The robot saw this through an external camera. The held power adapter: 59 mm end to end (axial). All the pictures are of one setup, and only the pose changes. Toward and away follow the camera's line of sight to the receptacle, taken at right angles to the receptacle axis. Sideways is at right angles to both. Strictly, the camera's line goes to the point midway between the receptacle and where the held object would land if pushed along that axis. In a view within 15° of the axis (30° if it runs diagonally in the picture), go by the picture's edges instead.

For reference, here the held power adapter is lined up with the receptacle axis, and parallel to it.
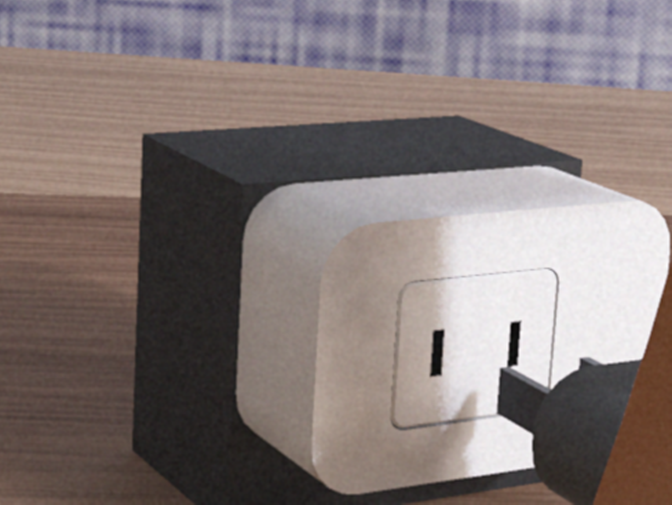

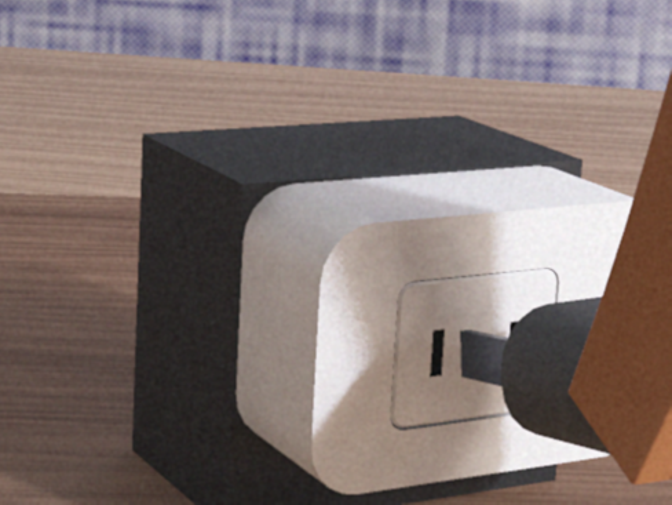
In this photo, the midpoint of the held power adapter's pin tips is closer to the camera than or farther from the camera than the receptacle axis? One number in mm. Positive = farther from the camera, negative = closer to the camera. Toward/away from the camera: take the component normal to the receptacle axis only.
-1.0
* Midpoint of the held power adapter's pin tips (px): (500,347)
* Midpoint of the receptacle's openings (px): (476,348)
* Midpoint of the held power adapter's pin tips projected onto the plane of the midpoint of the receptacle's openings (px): (476,334)
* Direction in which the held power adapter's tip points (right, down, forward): [-0.50, -0.05, 0.86]

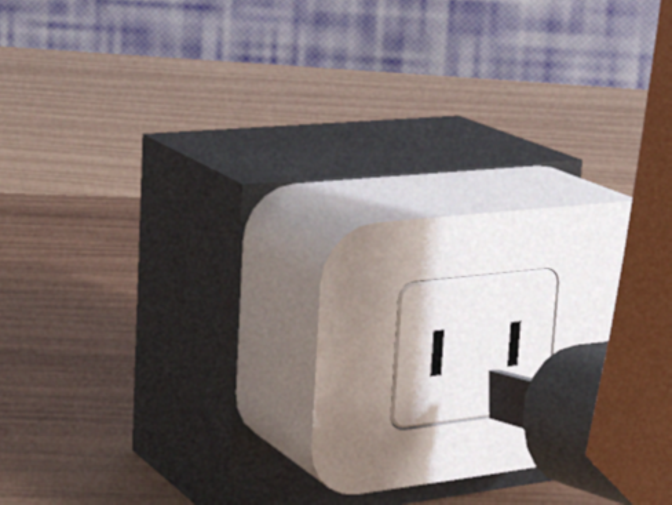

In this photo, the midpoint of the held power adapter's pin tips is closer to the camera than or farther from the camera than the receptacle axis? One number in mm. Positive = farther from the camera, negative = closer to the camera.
-4.6

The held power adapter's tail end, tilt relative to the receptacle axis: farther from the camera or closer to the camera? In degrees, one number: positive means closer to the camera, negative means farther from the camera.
4.8
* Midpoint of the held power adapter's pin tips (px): (532,388)
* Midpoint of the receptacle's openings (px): (476,348)
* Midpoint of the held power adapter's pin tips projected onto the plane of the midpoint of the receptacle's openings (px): (449,342)
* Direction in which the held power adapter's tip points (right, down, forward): [-0.44, -0.06, 0.90]

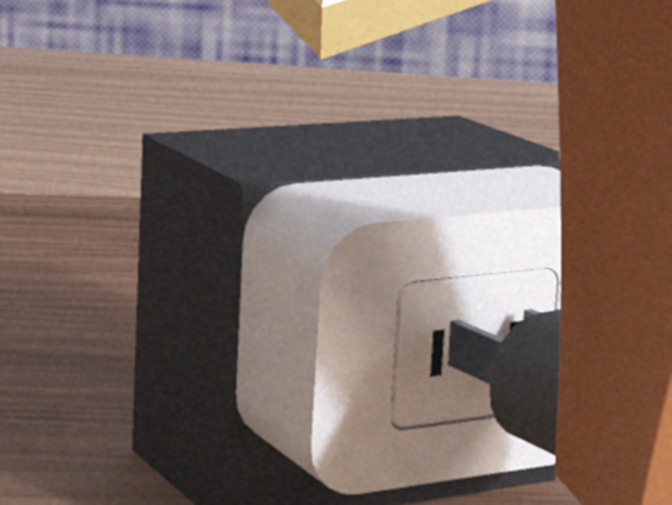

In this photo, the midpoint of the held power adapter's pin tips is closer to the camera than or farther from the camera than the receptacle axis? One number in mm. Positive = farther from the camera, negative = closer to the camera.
-1.3

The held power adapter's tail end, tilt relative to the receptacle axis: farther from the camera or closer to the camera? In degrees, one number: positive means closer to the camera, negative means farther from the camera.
-3.7
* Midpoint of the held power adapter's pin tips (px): (488,335)
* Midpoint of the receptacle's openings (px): (476,348)
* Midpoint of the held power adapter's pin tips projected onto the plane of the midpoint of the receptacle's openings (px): (477,329)
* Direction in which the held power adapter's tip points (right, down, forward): [-0.51, -0.20, 0.84]

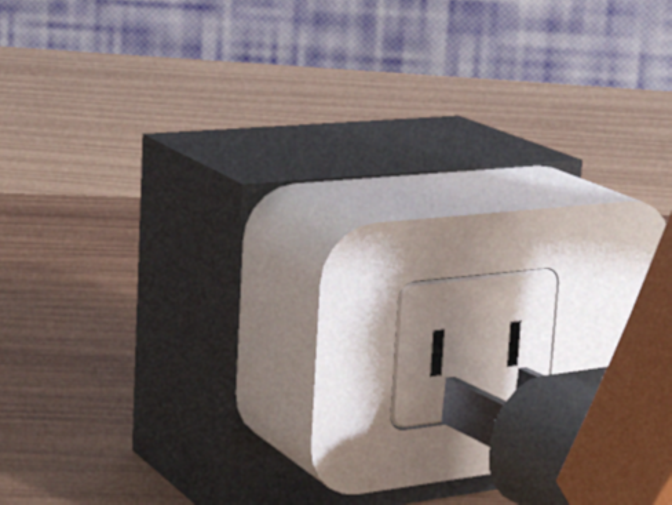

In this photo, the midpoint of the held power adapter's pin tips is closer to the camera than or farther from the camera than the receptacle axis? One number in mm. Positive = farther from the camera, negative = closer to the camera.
-1.8

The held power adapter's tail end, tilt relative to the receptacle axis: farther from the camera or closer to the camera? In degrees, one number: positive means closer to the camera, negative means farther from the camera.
-6.2
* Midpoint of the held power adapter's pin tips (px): (482,393)
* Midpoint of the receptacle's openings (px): (476,348)
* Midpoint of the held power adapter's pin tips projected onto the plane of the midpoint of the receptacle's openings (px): (449,374)
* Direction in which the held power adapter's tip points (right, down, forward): [-0.54, -0.22, 0.81]

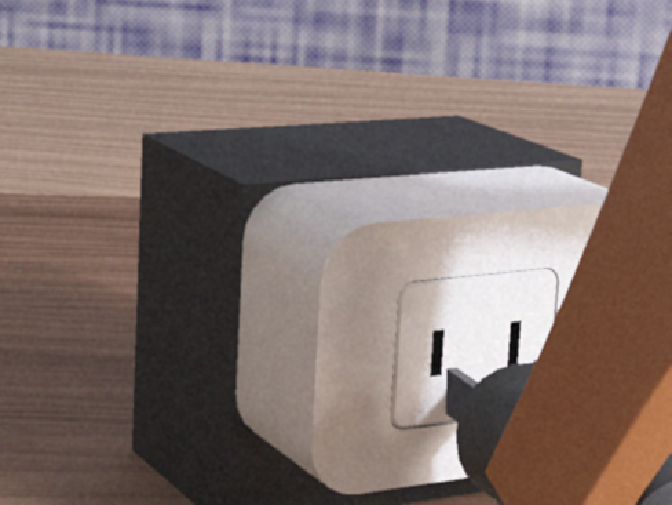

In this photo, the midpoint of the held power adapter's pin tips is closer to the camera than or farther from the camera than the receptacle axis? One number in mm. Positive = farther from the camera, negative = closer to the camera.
-3.1

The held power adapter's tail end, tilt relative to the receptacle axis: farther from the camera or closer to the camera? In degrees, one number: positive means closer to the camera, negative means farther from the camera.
7.9
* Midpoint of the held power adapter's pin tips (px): (493,385)
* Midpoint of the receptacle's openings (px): (476,348)
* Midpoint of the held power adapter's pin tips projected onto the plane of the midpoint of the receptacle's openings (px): (449,360)
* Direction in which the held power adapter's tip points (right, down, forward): [-0.31, -0.20, 0.93]

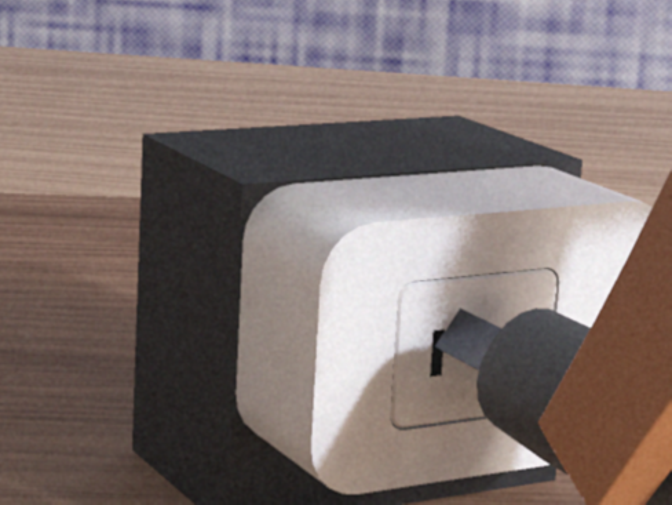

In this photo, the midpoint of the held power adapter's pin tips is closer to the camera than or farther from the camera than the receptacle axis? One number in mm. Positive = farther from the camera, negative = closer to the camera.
0.1

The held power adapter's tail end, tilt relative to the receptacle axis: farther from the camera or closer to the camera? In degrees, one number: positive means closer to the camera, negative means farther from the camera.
-2.3
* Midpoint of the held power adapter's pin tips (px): (478,350)
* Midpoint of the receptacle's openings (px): (476,348)
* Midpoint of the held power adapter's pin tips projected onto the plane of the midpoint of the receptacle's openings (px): (476,349)
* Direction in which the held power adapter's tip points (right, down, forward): [-0.48, -0.22, 0.85]
